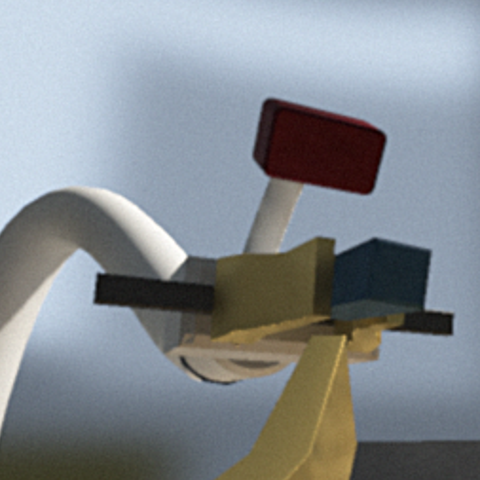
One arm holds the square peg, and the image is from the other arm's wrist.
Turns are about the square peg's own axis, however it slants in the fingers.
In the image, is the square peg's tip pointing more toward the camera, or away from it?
Toward

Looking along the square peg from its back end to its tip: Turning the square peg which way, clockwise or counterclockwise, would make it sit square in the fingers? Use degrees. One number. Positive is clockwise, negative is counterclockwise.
4

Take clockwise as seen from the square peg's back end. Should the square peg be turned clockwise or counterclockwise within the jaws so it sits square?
Clockwise

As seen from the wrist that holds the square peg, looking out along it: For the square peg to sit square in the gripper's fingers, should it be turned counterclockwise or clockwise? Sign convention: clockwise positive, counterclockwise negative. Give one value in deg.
4
